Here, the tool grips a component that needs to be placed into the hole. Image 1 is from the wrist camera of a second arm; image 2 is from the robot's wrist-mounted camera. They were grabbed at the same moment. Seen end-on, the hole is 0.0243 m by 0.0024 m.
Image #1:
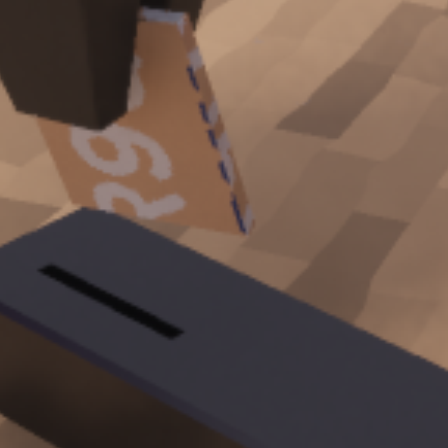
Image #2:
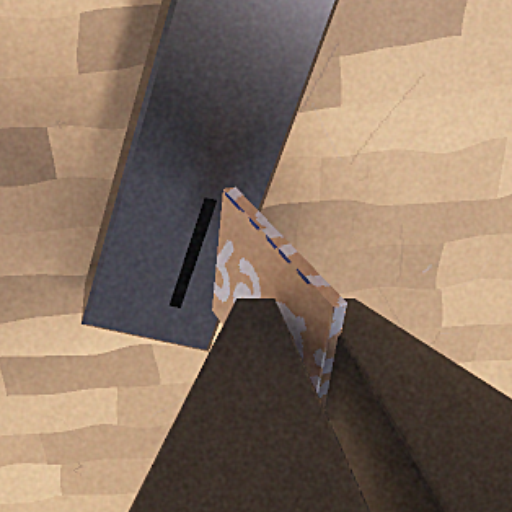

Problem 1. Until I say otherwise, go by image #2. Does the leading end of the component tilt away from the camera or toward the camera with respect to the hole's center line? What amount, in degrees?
toward, 10°
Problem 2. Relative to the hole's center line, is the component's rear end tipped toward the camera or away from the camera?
away
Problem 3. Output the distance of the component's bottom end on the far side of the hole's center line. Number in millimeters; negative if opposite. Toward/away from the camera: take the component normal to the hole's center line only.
-9.0
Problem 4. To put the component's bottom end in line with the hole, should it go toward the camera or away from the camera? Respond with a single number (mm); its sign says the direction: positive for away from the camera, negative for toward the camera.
9.0
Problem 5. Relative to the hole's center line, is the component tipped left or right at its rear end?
right
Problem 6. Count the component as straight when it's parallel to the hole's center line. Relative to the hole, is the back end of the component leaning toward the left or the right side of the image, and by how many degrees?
Toward the right side, 18 degrees
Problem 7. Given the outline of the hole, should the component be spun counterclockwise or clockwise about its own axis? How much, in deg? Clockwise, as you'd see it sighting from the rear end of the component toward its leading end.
clockwise, 14°
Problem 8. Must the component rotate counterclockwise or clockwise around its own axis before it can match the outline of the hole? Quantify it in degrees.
clockwise, 14°
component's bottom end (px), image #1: (162, 215)
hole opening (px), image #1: (109, 300)
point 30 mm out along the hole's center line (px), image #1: (102, 88)
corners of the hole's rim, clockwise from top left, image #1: (36, 270), (51, 263), (185, 331), (171, 340)
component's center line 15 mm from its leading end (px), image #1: (128, 123)
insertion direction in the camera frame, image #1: [-0.08, 0.90, 0.43]
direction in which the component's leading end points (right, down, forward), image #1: [0.12, 0.74, 0.66]
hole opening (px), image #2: (192, 254)
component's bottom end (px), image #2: (222, 250)
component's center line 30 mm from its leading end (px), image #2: (318, 367)
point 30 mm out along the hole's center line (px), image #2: (207, 346)
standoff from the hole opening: 16.9 mm
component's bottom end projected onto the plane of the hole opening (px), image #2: (212, 207)
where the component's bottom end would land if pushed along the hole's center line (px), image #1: (164, 333)
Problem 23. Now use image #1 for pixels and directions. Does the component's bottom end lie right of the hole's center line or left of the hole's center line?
right
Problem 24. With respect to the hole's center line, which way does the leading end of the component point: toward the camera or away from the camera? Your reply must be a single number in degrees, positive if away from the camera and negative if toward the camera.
14
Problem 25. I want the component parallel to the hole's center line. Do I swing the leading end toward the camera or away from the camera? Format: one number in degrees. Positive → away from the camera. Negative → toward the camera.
-14
